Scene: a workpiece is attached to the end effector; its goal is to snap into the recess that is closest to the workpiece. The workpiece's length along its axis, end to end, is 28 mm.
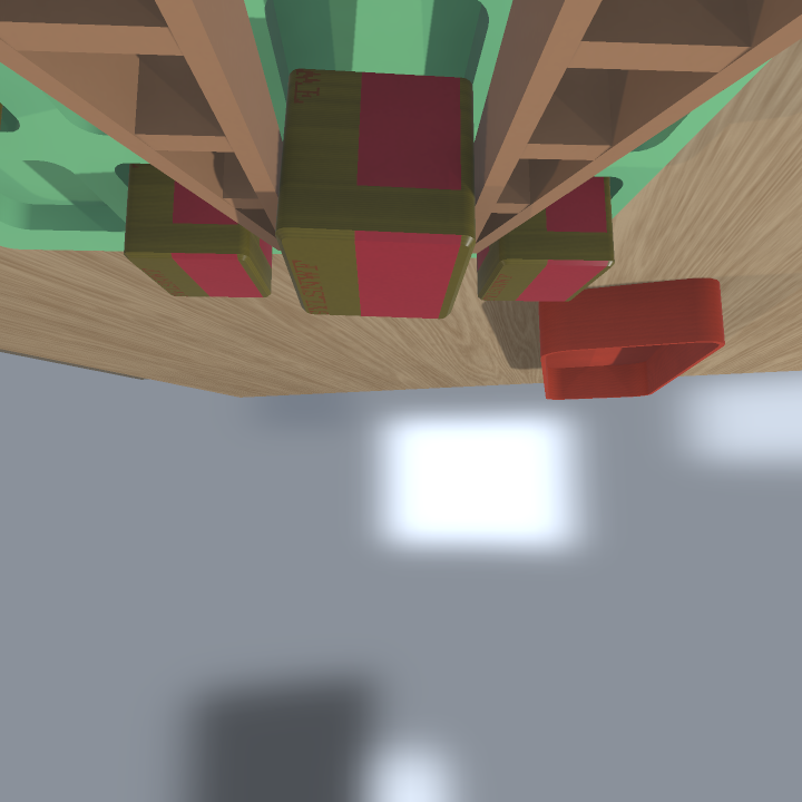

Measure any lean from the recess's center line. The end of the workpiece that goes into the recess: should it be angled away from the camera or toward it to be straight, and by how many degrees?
Toward the camera, 6°
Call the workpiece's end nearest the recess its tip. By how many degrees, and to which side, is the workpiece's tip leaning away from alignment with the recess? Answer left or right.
2 degrees, right
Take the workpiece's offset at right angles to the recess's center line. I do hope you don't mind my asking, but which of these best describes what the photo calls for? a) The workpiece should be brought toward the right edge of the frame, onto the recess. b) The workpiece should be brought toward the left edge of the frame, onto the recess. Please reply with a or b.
b
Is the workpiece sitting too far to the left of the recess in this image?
No
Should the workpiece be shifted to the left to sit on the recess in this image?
Yes
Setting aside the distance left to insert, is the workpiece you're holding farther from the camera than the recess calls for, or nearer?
Farther
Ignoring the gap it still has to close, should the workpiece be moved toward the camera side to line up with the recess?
Yes
